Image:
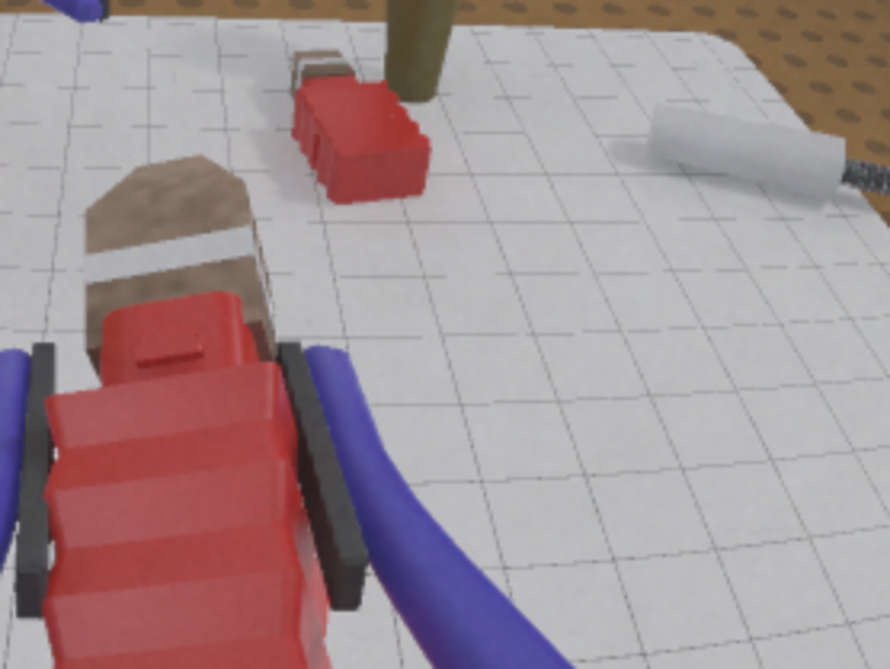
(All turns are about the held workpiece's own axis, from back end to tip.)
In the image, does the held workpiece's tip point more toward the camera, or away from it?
away
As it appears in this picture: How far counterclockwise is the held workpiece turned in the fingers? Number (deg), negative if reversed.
15.3
